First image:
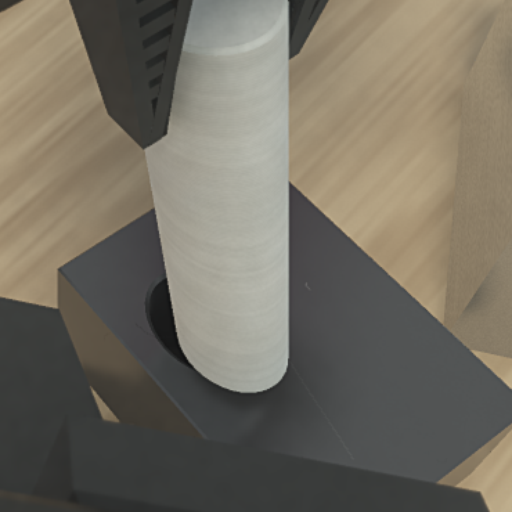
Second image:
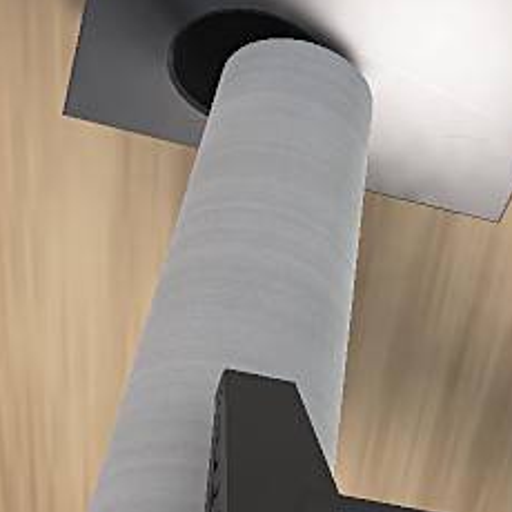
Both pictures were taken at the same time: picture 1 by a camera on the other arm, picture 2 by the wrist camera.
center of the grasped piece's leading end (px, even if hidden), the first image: (231, 342)
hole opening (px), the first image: (202, 321)
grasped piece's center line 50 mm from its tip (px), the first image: (220, 221)
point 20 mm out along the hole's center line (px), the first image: (212, 278)
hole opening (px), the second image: (248, 70)
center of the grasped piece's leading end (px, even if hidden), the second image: (297, 90)
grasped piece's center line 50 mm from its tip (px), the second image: (263, 258)
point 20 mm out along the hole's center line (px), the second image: (250, 119)
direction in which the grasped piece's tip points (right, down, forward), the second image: [0.15, -0.68, 0.72]
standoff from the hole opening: 3 mm
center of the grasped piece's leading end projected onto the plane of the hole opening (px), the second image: (296, 82)
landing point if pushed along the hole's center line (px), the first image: (229, 349)
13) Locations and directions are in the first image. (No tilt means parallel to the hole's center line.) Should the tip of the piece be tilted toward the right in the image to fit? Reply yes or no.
no
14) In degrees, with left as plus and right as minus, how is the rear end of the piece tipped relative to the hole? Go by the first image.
+10°
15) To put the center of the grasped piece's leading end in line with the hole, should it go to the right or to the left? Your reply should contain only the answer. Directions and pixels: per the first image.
left
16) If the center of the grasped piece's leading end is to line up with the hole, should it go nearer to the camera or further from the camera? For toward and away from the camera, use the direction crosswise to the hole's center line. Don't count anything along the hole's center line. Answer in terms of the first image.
further
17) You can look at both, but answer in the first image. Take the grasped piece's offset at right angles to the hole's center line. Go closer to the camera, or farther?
Farther.
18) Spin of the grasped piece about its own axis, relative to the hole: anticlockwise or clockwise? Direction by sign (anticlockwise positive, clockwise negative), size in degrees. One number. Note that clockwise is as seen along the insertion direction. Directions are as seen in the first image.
1
